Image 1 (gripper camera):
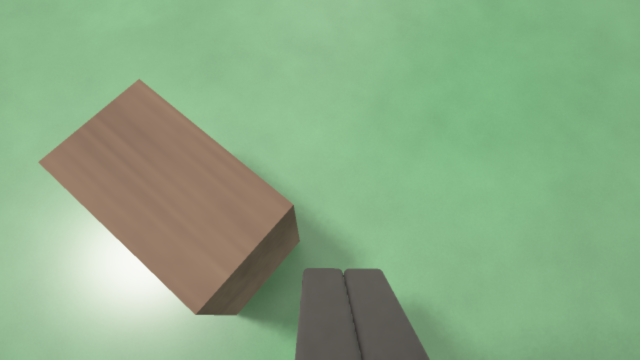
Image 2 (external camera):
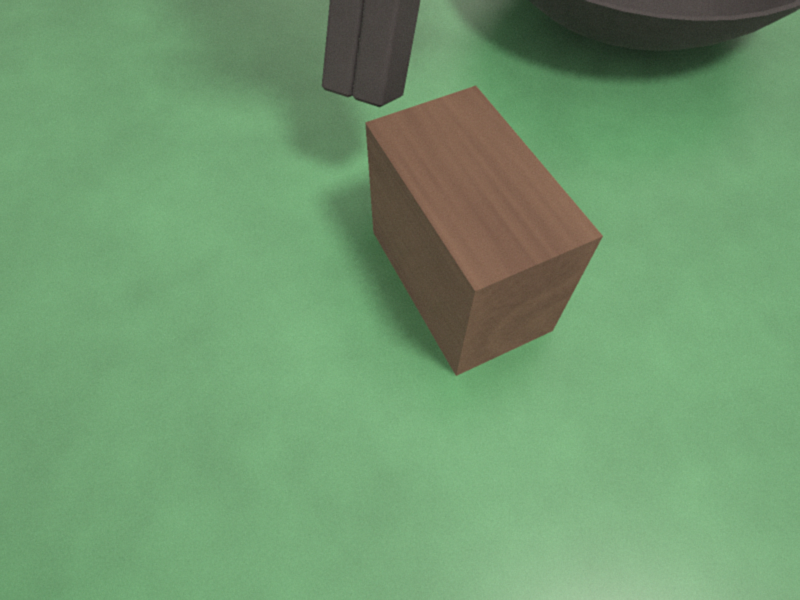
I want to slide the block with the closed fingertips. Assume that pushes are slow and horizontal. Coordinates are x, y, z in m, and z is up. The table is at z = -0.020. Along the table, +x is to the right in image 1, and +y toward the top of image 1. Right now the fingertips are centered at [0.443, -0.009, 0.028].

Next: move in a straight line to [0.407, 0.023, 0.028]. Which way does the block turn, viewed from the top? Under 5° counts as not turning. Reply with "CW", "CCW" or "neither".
CCW
